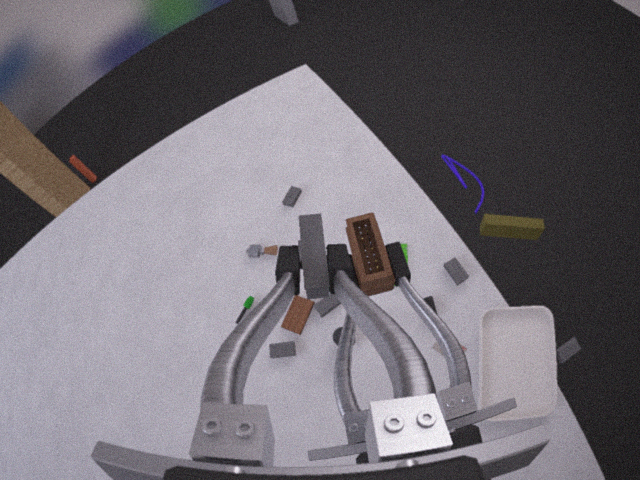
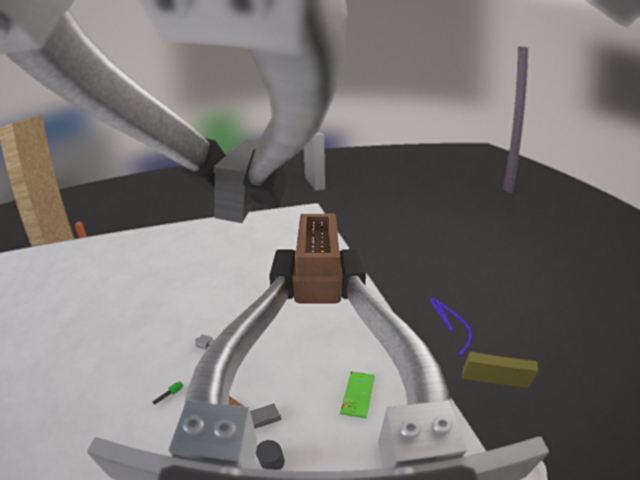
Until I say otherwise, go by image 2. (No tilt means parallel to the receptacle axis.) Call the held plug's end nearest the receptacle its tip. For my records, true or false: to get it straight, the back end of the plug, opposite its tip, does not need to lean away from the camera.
False

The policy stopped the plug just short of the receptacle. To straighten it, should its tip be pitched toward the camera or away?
Its tip should be pitched toward the camera.

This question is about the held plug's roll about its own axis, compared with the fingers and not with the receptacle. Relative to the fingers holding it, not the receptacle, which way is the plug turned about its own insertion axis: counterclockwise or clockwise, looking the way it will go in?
Counterclockwise

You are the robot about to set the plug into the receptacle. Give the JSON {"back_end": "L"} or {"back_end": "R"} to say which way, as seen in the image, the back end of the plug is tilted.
{"back_end": "R"}

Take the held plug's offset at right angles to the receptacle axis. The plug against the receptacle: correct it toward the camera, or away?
away

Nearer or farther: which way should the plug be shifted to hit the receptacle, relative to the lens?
Farther

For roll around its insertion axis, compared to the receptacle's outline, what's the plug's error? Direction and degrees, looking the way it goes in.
Clockwise 5°

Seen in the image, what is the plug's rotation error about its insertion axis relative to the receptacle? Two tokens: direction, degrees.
clockwise 5

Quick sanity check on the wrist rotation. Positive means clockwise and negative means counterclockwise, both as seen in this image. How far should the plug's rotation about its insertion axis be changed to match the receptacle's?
-5°

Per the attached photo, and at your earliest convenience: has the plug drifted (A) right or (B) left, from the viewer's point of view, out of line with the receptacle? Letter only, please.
B

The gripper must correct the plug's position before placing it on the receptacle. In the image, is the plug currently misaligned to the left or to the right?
To the left
